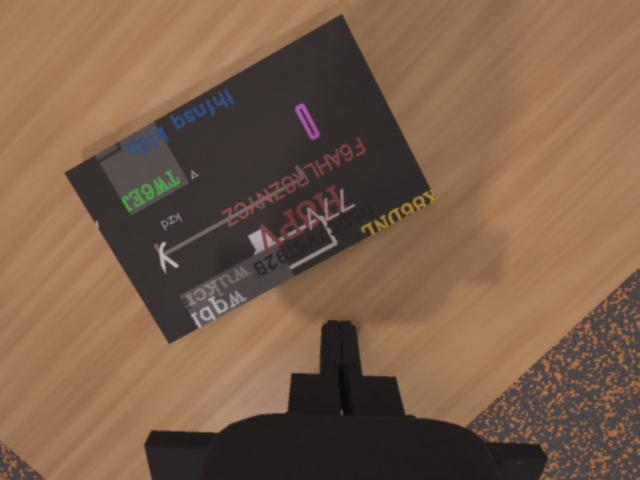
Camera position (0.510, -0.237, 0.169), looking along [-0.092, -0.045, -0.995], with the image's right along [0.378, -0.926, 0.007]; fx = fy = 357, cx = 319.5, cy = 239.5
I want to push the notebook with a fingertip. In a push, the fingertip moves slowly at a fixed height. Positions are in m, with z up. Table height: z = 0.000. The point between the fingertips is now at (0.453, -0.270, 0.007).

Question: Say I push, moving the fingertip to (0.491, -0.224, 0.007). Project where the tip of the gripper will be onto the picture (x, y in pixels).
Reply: (276, 231)

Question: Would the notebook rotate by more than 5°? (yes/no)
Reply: no

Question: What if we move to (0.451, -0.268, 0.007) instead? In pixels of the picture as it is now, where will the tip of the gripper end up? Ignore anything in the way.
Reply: (331, 345)

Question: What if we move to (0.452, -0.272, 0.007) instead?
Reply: (339, 345)

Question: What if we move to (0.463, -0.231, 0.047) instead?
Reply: (251, 322)
